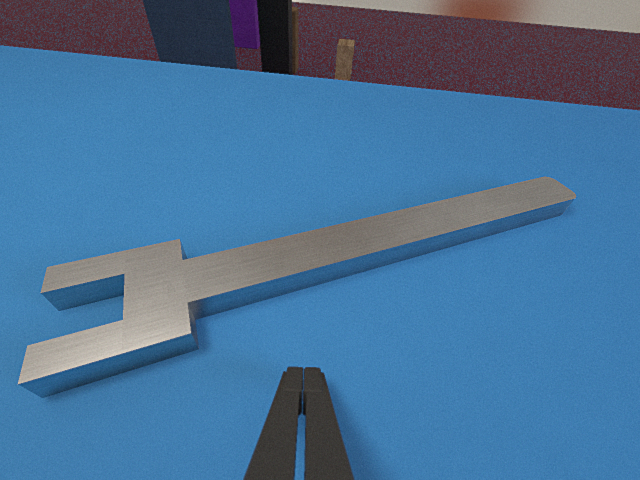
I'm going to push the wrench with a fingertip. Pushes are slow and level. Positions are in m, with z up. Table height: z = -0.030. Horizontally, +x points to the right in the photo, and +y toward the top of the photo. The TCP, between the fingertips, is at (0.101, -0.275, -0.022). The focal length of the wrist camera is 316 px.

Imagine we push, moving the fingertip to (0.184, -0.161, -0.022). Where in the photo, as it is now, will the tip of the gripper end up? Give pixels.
(440, 196)

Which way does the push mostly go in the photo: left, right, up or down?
up

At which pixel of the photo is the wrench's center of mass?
(340, 250)

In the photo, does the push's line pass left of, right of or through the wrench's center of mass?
Right of it

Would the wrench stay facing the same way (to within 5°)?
No.

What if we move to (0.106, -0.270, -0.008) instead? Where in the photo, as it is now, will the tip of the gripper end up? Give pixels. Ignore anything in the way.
(319, 348)
